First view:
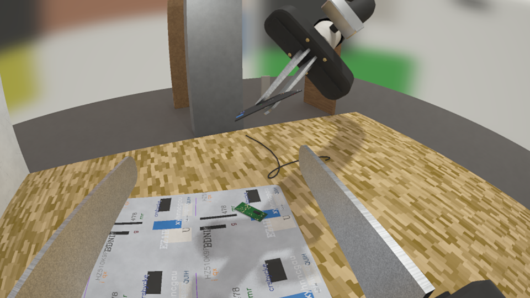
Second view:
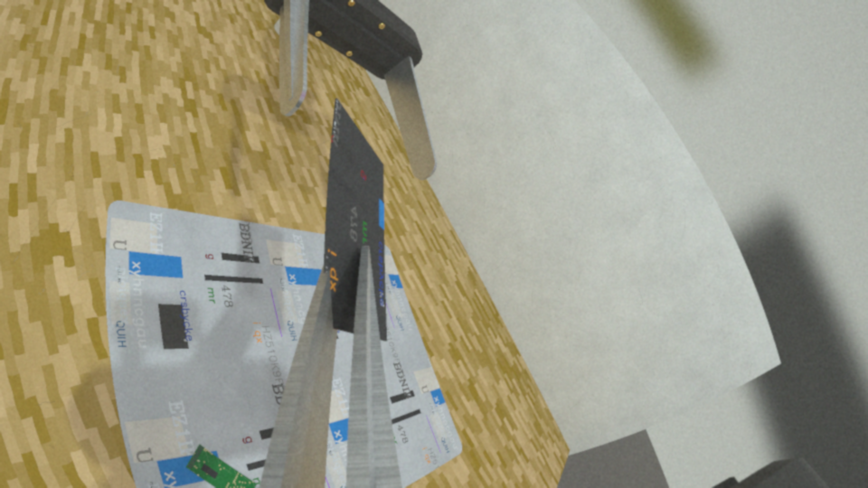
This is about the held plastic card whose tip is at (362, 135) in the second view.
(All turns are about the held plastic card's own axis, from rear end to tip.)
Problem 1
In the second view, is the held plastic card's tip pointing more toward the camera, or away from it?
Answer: Away

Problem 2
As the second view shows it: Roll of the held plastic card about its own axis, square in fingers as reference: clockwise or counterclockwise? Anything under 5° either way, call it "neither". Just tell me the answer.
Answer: Counterclockwise
